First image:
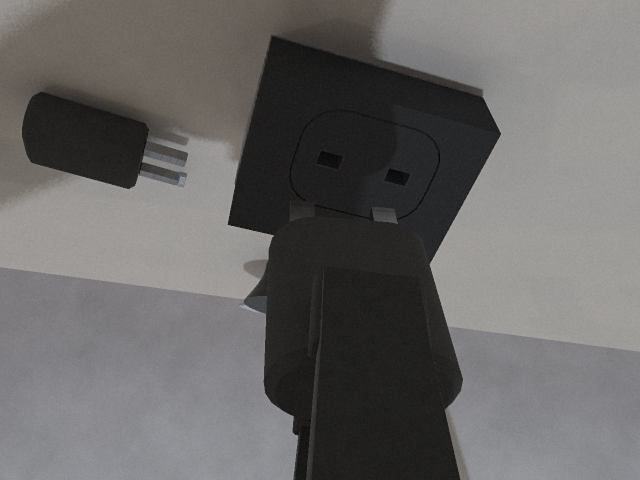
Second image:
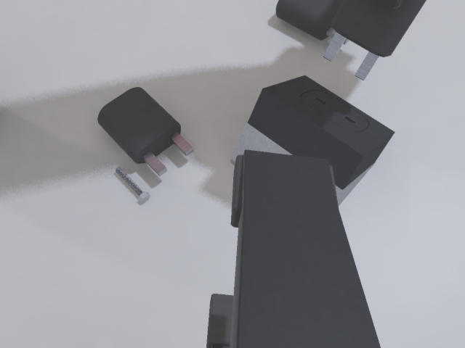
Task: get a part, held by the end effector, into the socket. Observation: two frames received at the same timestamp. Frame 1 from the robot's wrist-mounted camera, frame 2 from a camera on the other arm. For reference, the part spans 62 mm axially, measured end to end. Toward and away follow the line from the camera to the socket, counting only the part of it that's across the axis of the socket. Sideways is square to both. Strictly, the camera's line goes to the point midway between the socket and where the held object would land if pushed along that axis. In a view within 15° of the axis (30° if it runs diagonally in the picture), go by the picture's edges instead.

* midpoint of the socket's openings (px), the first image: (363, 169)
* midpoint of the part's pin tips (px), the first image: (341, 209)
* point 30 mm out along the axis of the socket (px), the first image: (370, 229)
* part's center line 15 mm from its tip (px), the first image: (346, 243)
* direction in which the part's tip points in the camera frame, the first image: [-0.04, -0.62, 0.79]
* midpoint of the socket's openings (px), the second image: (335, 109)
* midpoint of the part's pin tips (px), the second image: (343, 68)
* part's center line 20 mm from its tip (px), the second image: (361, 37)
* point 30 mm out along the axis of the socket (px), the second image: (359, 67)
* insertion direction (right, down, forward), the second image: [-0.34, 0.76, 0.55]
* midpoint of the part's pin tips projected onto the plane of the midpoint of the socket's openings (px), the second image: (324, 102)
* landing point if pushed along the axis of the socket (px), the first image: (339, 161)

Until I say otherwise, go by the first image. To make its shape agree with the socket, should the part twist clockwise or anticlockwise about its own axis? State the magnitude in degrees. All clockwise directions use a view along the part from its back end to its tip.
9° clockwise

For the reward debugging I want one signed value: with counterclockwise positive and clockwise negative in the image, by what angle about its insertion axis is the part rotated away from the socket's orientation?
9°

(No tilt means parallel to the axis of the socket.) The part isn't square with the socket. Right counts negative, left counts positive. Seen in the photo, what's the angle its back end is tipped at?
-2°

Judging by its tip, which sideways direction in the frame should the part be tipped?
Right

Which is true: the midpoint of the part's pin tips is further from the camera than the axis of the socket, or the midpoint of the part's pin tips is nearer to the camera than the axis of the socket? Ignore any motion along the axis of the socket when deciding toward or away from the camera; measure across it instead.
nearer

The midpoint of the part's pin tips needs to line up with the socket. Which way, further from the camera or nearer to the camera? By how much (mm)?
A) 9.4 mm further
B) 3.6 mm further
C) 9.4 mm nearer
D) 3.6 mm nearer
B
